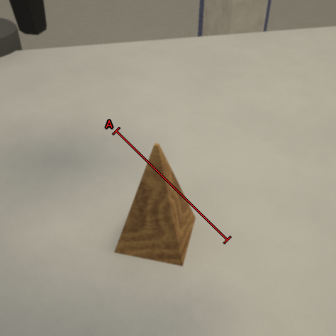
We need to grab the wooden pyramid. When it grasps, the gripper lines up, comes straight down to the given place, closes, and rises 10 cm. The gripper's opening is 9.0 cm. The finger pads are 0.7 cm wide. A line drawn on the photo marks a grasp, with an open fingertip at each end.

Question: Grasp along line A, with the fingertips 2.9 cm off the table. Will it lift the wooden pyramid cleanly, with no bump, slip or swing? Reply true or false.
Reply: false
